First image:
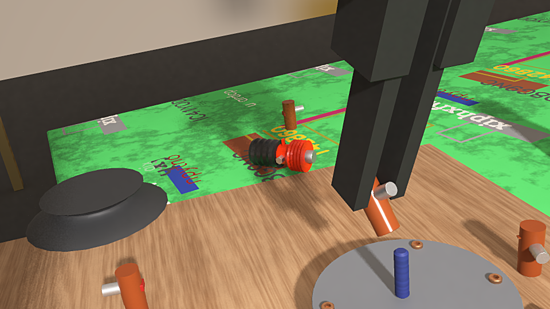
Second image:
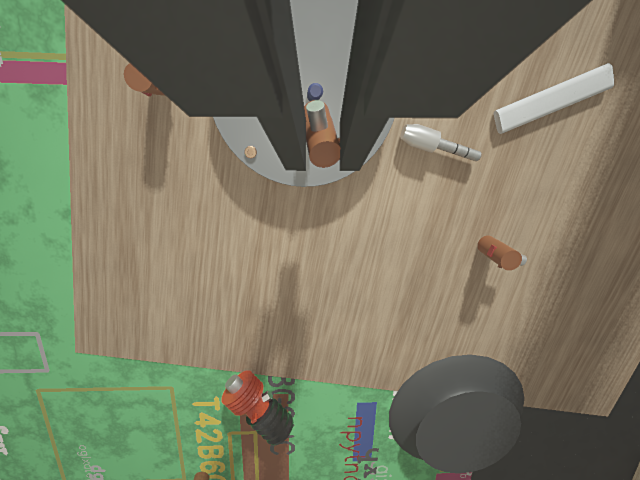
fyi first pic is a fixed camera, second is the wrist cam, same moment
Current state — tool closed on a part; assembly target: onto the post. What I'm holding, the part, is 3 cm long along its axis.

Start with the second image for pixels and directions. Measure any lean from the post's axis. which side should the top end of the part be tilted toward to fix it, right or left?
left
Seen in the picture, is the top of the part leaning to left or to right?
right
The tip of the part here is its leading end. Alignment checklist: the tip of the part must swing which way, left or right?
right
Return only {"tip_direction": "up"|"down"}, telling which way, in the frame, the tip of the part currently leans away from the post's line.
{"tip_direction": "up"}
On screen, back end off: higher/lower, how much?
Lower, 33°
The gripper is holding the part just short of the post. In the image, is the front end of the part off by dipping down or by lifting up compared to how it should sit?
up
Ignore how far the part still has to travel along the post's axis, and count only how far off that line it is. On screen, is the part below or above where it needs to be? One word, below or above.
below
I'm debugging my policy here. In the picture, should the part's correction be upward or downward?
Upward
